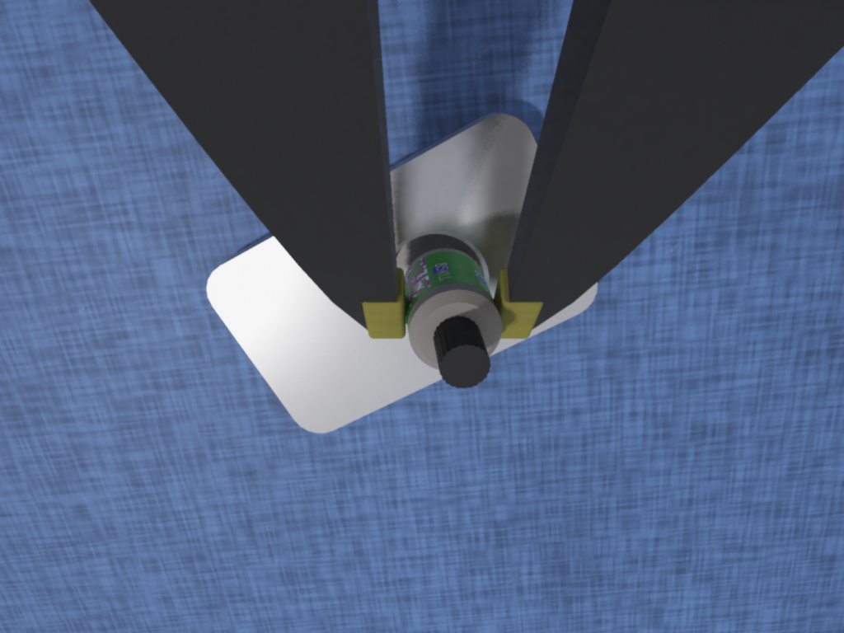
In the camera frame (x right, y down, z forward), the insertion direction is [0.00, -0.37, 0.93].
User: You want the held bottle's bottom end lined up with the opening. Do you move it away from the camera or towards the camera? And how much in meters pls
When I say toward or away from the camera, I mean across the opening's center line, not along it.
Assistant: 0.0015 m away
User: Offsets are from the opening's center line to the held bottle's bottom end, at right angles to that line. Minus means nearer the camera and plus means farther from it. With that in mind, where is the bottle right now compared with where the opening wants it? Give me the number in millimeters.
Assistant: -1.5 mm
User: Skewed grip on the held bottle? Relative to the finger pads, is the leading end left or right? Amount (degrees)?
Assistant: 4.7° left
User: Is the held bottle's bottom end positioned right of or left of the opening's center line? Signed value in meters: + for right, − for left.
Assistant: +0.0017
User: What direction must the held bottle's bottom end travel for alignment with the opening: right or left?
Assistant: left
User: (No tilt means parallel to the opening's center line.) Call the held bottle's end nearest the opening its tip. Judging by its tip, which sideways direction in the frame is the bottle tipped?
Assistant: Left
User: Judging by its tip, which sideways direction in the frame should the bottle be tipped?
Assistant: Right
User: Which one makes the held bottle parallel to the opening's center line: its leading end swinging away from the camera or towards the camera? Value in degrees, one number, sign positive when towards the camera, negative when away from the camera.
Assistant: -6.7
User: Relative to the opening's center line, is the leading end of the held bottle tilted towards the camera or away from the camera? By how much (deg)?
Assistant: 6.7° towards
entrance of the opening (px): (435, 282)
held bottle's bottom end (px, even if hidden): (442, 282)
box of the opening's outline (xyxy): [387, 235, 484, 327]
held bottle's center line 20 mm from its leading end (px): (452, 319)
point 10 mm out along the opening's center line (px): (436, 295)
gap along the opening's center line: 0.0047 m
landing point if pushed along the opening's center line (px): (441, 277)
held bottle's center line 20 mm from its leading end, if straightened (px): (445, 310)
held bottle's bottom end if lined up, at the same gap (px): (436, 288)
